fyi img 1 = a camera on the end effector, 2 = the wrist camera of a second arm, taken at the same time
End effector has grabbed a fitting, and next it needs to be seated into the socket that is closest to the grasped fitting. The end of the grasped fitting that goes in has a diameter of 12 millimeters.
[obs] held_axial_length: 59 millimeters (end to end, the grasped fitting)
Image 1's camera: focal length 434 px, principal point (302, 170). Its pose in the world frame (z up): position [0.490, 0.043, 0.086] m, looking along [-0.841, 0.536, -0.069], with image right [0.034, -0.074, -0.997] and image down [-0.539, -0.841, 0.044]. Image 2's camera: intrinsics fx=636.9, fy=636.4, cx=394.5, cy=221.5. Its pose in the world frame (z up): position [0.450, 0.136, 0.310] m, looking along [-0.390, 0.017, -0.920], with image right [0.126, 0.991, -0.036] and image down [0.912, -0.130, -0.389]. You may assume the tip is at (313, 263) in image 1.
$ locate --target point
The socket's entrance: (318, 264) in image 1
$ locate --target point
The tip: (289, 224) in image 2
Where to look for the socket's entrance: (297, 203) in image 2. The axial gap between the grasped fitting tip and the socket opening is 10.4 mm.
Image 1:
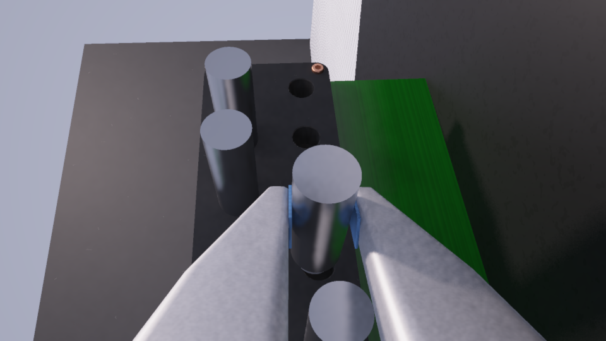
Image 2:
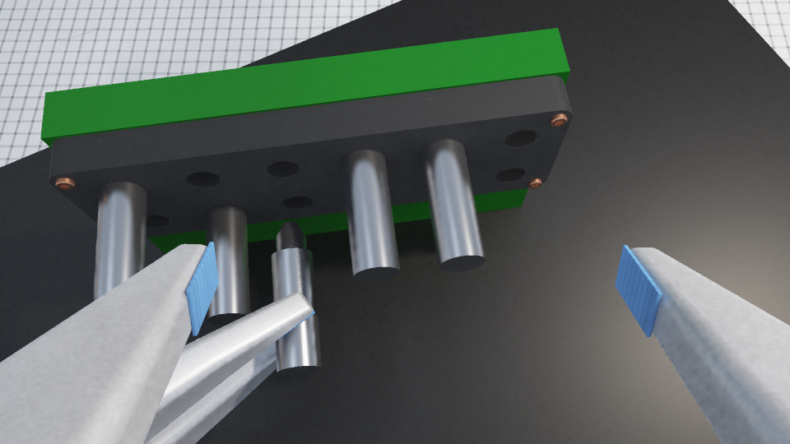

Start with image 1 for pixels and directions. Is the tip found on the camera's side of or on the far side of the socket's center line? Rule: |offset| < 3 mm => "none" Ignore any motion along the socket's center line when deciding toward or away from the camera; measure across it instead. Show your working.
Image 1: tip at (313, 263), socket at (318, 264)
Image 2: tip at (289, 224), socket at (297, 203)
Let g be the gap along the axis, d the offset away from image 1's camera, and s the offset to the right in image 1
s ≈ -1.9 mm
In image 1 it looks 0.0 mm out along the axis: 0.36 g + 0.93 d + 0.02 s = 0.0
In image 2 it looks 8.4 mm out along the axis: 0.9 g + 0.04 d + 0.43 s = 8.4
Solving: g = 10.4 mm, d = -4.0 mm
Answer: camera's side
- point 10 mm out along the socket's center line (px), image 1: (320, 254)
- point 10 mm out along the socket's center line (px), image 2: (299, 225)
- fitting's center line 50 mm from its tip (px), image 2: (298, 346)
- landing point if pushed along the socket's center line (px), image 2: (288, 201)
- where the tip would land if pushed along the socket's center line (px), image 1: (311, 273)
